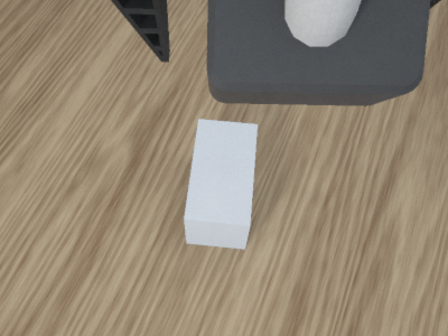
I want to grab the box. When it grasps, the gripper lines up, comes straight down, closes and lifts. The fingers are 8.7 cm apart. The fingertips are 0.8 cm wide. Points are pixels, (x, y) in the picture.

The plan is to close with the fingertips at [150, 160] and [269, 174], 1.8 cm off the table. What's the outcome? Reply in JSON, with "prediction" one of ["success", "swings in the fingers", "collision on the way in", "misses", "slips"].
{"prediction": "success"}
